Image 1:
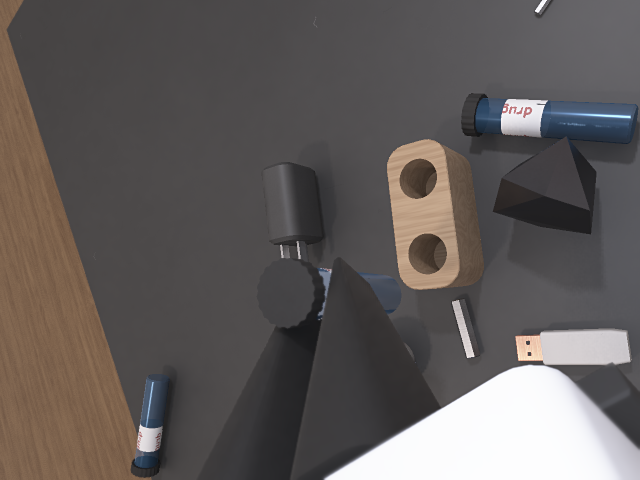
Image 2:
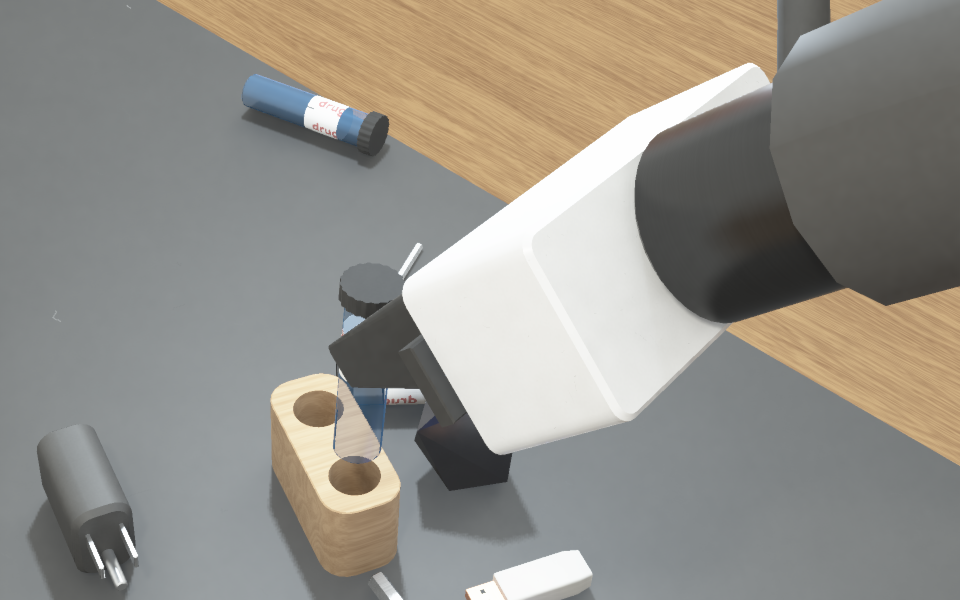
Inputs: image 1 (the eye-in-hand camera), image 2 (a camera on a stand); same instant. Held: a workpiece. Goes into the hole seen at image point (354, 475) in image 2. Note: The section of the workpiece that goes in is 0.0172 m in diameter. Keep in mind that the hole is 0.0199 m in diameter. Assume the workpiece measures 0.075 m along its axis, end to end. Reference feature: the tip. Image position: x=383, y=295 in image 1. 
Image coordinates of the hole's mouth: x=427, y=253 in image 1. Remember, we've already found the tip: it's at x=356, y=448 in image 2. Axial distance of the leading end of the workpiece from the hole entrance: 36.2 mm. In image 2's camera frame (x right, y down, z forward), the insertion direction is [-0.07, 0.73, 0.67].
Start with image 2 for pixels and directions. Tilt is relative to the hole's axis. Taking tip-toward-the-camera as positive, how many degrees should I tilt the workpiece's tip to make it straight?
-3.9 degrees
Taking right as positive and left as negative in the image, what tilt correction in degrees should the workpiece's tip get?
2.8°
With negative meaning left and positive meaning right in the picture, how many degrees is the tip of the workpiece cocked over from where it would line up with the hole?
-2.8°
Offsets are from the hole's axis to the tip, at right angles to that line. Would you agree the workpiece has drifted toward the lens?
Yes
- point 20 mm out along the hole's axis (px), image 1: x=409, y=252
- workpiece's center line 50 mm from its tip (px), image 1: x=325, y=293
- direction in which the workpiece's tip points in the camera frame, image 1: [0.51, 0.09, 0.86]
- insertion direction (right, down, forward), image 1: [0.57, 0.04, 0.82]
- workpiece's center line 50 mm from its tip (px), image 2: x=367, y=340
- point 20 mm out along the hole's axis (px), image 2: x=355, y=439
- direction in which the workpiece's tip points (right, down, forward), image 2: [-0.11, 0.78, 0.62]
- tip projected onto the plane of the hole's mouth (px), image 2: x=355, y=514
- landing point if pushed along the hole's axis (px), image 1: x=418, y=292
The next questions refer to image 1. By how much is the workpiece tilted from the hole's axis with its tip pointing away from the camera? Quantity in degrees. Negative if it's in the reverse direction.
3.9
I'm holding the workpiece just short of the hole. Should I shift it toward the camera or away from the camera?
I should shift it toward the camera.
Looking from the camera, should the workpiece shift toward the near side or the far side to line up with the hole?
Near side
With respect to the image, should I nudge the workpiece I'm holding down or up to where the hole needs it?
up
